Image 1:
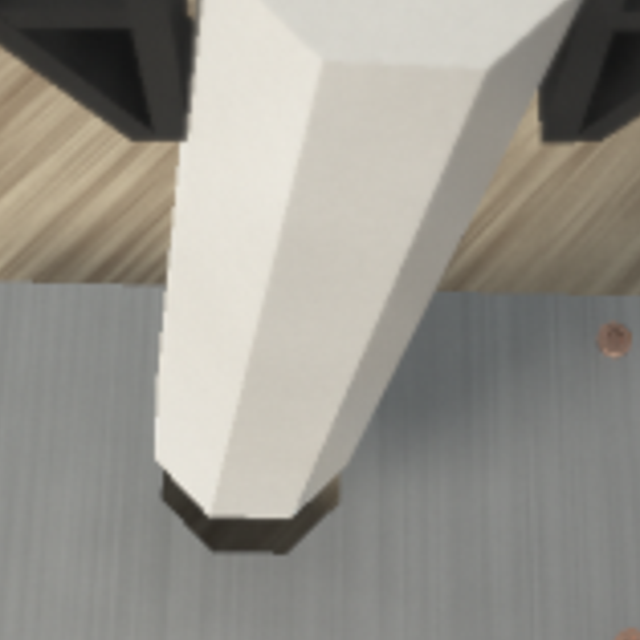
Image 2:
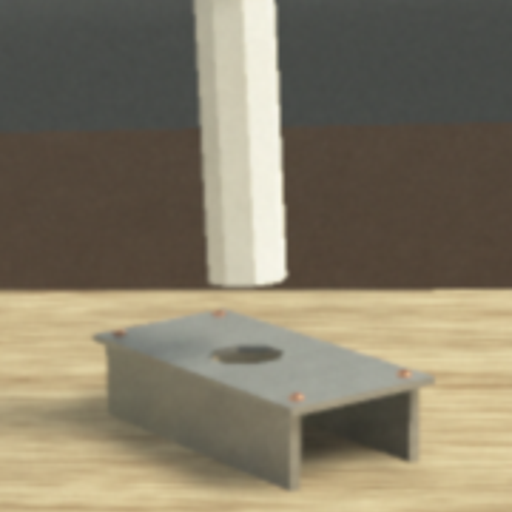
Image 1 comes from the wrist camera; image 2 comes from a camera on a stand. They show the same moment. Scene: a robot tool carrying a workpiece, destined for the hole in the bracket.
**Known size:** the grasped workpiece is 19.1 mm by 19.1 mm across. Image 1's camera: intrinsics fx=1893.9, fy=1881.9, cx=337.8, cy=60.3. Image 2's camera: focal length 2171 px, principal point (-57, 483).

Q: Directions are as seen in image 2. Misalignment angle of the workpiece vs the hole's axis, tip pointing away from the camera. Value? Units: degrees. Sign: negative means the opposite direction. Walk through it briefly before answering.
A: If it were straight, the workpiece would be seen about 77° from end-on
It's seen about 81° from end-on
Its tail end leans 81 - 77 = 4° farther from the camera, so its tip points closer to the camera
Answer: -4
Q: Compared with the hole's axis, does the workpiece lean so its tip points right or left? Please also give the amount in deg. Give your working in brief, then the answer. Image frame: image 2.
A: Tip at (247, 279)
50 mm back along its center line: (238, 90)
If it were straight, that would be at (244, 91)
The difference has a component of 5.7 px left
At about 3.87 px/mm, that's 5.7 / 3.87 = 1.5 mm
Its tail end leans asin(1.5 / 50) = 2° that way, so its tip points right
Answer: 2 degrees right
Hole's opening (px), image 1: (252, 464)
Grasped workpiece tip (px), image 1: (252, 421)
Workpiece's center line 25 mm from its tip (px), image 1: (272, 349)
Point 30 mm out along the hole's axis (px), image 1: (250, 384)
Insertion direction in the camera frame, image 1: [-0.03, 0.45, 0.89]
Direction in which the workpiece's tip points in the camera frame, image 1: [-0.11, 0.43, 0.90]
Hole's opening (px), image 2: (246, 354)
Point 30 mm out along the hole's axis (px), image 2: (244, 245)
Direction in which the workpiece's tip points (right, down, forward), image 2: [0.08, 0.97, 0.24]
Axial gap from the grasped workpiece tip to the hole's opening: 20.6 mm
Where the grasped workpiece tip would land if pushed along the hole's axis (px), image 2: (248, 353)
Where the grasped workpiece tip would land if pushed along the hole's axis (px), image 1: (253, 472)
